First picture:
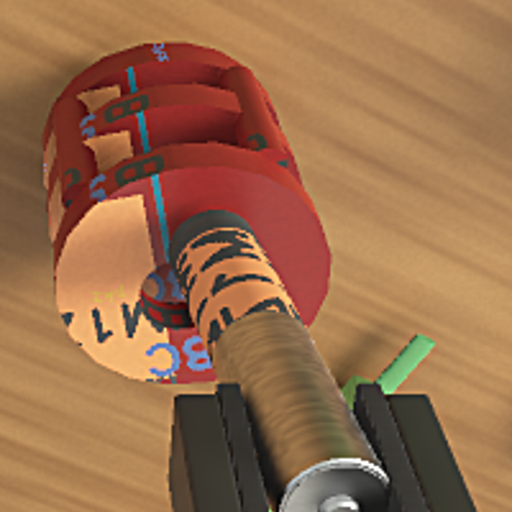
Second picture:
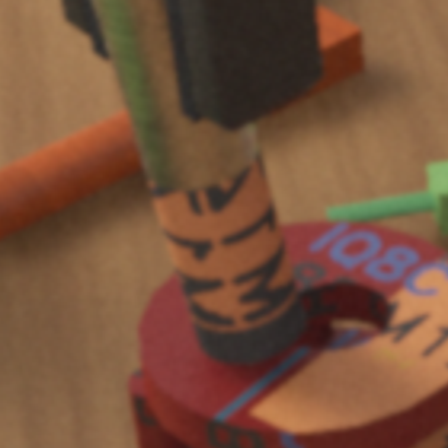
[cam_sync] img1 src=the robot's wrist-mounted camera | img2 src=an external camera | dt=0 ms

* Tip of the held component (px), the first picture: (210, 246)
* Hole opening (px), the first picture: (184, 294)
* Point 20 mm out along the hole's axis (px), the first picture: (211, 412)
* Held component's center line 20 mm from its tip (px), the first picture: (258, 346)
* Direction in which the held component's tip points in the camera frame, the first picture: [-0.10, -0.40, 0.91]
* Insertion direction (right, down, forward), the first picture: [-0.03, -0.49, 0.87]
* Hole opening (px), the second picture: (335, 315)
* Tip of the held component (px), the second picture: (252, 332)
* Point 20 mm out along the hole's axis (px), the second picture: (319, 149)
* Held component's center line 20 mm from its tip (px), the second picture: (204, 167)
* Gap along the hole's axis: 1.1 mm
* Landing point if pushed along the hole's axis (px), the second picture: (254, 340)
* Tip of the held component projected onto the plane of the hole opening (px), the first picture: (209, 241)
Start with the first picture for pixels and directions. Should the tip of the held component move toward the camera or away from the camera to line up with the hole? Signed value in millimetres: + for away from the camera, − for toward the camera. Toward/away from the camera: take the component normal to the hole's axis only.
7.1
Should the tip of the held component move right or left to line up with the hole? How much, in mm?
4.5 mm left
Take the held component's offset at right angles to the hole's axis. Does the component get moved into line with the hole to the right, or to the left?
left
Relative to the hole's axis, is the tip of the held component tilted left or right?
Left
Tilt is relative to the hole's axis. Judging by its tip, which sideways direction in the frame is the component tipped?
Left
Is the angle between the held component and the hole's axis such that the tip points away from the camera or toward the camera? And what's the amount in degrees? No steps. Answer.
4 degrees away
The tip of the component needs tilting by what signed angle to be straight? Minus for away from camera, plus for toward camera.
+4°
